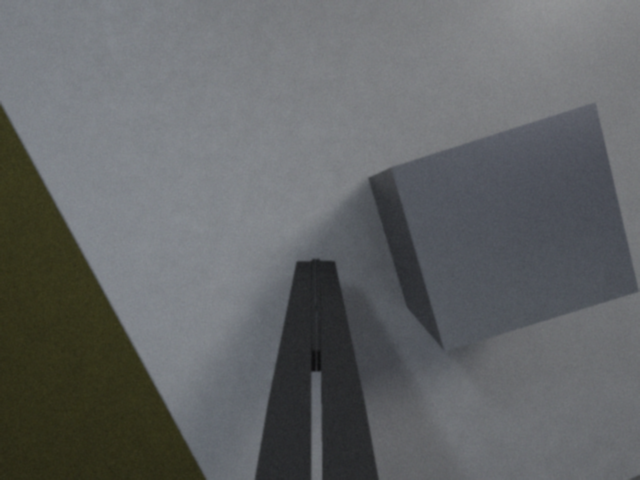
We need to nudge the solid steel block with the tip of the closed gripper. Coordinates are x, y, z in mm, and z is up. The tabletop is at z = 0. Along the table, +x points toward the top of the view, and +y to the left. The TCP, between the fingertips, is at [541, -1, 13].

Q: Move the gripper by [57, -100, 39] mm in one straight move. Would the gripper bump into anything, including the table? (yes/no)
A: yes

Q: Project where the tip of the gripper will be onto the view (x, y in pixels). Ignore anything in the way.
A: [633, 114]
